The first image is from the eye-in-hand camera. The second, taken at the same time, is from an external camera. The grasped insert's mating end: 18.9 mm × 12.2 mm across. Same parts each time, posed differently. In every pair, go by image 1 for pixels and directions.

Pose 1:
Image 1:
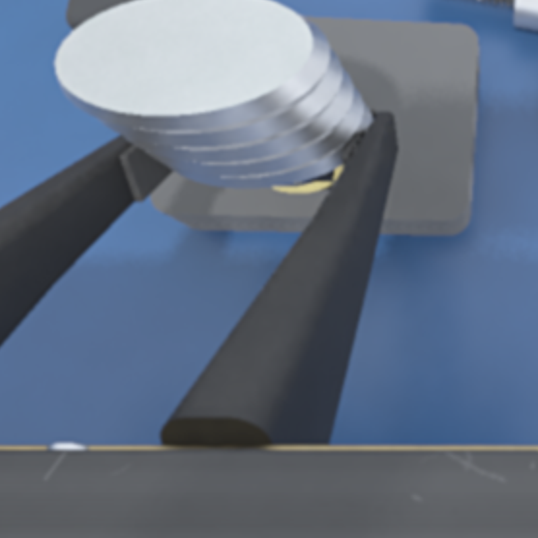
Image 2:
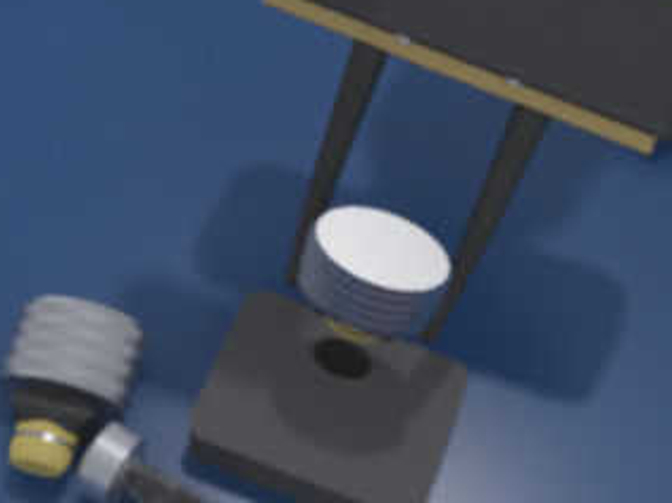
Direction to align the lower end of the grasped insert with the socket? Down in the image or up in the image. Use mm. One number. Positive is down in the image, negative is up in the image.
-5.8
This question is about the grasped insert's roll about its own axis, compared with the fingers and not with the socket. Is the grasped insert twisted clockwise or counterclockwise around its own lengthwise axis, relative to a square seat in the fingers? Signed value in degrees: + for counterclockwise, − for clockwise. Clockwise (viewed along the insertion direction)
1

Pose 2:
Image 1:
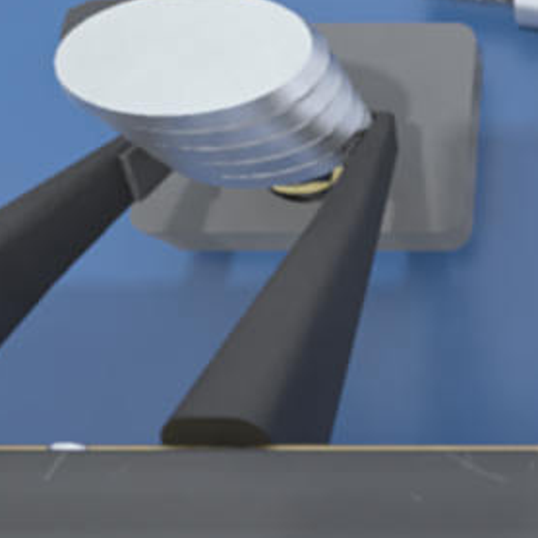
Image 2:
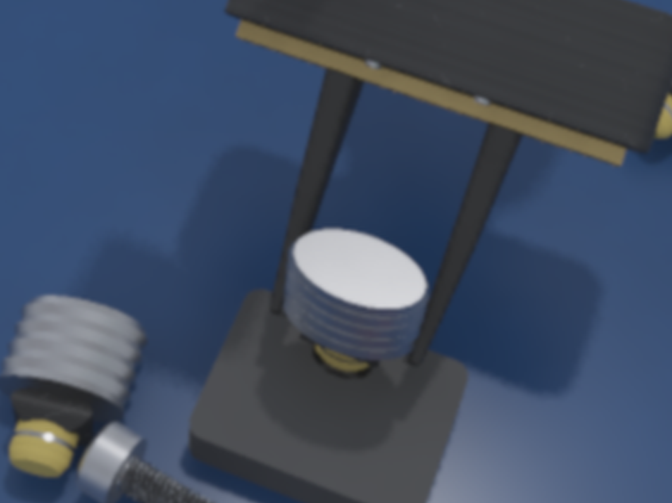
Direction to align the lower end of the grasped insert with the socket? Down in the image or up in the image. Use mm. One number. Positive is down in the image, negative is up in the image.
0.0
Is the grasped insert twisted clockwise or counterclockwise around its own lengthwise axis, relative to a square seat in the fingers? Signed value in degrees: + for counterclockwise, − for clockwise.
0
